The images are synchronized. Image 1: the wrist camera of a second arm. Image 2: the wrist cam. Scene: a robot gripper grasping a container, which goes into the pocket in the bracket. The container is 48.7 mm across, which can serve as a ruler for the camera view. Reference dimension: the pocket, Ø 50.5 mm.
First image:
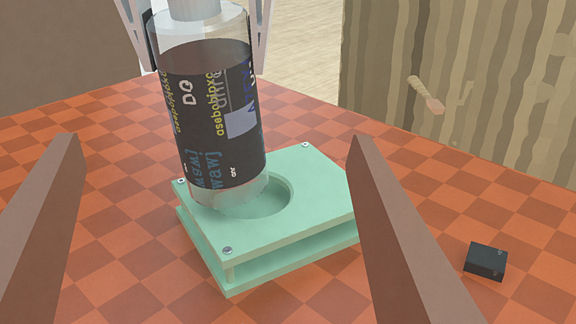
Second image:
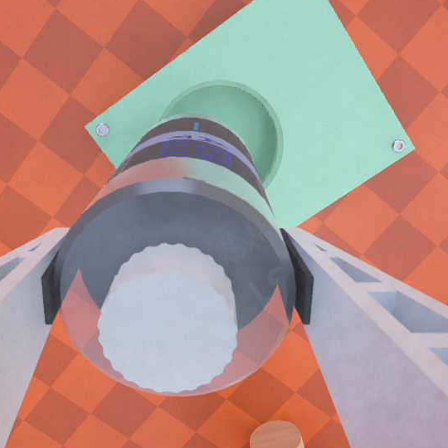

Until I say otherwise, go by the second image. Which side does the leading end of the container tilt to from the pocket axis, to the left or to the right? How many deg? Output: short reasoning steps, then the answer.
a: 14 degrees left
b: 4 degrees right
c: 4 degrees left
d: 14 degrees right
Leading end at (191,173)
50 mm back along its center line: (185,213)
If it were straight, that would be at (196,203)
The difference has a component of 10.6 px to the left
At about 3.33 px/mm, that's 10.6 / 3.33 = 3.2 mm
Its rear end leans asin(3.2 / 50) = 4° that way, so its leading end points to the right
So: b
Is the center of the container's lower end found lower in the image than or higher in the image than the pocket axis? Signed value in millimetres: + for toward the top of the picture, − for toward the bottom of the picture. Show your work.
Leading end at (191,173), pocket at (218,147)
Gap along the axis ≈ 11.6 mm
Pushed straight in, it lands at (190,168)
Its miss has a component of 21.6 px toward the bottom of the picture
Scale that way ≈ 2.37 px/mm
Offset = 21.6 / 2.37 = 9.1 mm
So: -9.1
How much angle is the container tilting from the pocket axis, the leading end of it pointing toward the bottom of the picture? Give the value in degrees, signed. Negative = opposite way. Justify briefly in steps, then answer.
Leading end at (191,173)
50 mm back along its center line: (185,213)
If it were straight, that would be at (196,203)
The difference has a component of 10.2 px toward the bottom of the picture
At about 3.22 px/mm, that's 10.2 / 3.22 = 3.2 mm
Its rear end leans asin(3.2 / 50) = 4° that way, so its leading end points toward the top of the picture
So: -4
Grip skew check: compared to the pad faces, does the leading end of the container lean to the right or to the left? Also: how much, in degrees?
Right, 4 degrees
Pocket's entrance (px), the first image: (251,192)
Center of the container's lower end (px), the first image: (229,184)
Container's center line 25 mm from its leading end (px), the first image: (222,150)
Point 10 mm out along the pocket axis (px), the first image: (250,179)
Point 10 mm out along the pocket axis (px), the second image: (220,150)
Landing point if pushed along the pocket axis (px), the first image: (230,199)
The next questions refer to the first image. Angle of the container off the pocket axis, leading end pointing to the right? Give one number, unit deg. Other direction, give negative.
4
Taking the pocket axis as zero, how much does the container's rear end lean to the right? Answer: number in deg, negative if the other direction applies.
-4
